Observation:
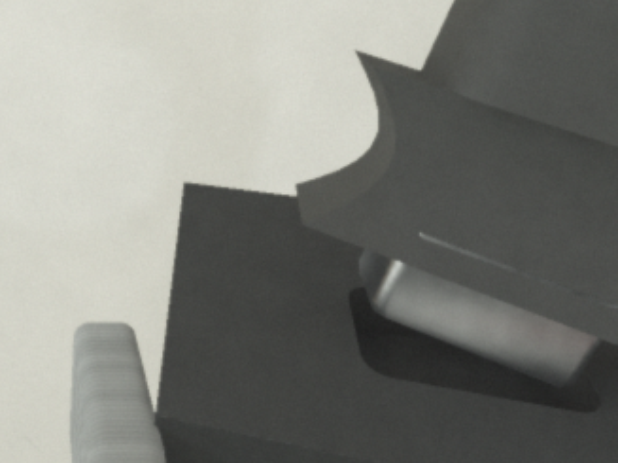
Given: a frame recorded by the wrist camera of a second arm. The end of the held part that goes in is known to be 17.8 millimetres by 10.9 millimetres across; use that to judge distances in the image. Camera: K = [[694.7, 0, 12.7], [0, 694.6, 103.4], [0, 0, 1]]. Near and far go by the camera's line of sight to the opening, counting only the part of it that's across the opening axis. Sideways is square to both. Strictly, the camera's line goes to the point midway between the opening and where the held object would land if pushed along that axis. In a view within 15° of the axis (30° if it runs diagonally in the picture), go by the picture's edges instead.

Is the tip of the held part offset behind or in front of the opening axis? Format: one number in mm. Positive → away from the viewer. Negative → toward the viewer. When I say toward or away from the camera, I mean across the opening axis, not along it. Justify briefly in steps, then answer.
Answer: Leading end at x=453, y=323, opening at x=462, y=343
Gap along the axis ≈ 3.1 mm
Pushed straight in, it lands at x=445, y=347
Its miss has a component of 10.4 px toward the viewer
Scale that way ≈ 6.08 px/mm
Offset = 10.4 / 6.08 = 1.7 mm
Answer: -1.7
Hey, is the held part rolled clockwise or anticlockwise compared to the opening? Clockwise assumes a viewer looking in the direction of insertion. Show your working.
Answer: Across its leading end, its midline runs from x=365, y=288 to x=546, y=360
Matched to the opening, that would run from x=366, y=291 to x=543, y=356
So it's rolled about 5° clockwise
Answer: clockwise
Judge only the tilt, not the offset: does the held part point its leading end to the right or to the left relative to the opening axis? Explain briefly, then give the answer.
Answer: Leading end at x=453, y=323
30 mm back along its center line: x=609, y=36
If it were straight, that would be at x=546, y=37
The difference has a component of 62.8 px to the right
At about 15.09 px/mm, that's 62.8 / 15.09 = 4.2 mm
Its tail end leans asin(4.2 / 30) = 8° that way, so its leading end points to the left
Answer: left
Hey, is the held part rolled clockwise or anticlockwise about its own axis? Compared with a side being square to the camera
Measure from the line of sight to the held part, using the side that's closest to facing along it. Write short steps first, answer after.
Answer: Across its leading end, its midline runs from x=365, y=288 to x=546, y=360
Square to the camera, that would run from x=366, y=277 to x=552, y=376
So it's rolled about 22° anticlockwise
Answer: anticlockwise
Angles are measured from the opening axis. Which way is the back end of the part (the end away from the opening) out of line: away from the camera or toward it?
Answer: Away from the camera
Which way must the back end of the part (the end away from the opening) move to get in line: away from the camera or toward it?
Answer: Toward it
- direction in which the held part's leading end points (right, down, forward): [-0.27, 0.92, 0.29]
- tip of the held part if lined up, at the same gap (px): x=470, y=319
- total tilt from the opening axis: 19°
